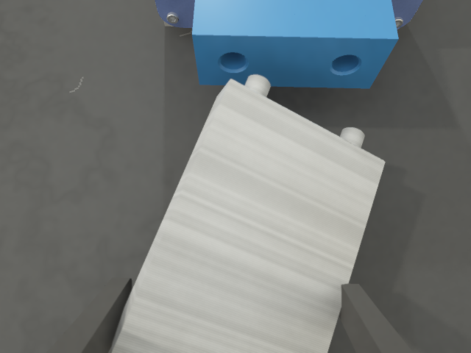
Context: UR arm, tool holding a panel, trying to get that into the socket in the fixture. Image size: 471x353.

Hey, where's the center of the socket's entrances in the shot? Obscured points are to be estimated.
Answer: (289, 64)
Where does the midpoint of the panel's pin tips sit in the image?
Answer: (308, 107)
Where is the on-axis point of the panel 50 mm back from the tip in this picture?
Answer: (246, 273)
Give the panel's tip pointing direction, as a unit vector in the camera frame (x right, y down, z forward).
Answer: [0.36, -0.91, 0.22]
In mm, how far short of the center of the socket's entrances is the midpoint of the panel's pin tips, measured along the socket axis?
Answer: 11.4 mm
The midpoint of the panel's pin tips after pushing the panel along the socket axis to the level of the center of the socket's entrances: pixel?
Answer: (306, 74)
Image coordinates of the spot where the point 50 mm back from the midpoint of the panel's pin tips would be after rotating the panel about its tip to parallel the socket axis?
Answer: (319, 287)
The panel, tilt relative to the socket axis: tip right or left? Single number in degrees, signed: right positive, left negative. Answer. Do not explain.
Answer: +21.2
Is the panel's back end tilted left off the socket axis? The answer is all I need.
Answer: Yes
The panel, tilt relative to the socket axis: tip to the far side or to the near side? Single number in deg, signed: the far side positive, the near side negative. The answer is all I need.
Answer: -4.1
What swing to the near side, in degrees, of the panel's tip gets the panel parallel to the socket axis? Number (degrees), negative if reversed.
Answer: -4.1
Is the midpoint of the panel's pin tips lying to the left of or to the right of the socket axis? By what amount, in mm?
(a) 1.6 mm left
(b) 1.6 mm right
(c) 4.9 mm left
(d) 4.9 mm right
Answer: d
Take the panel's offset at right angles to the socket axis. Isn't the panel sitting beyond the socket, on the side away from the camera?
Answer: Yes
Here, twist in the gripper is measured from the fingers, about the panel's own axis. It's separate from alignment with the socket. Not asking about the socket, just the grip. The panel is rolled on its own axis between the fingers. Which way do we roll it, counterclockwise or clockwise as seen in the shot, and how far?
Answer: Counterclockwise, 18.8°
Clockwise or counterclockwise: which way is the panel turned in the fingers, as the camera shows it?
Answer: clockwise
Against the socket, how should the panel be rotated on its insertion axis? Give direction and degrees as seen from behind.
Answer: Anticlockwise 20.2°
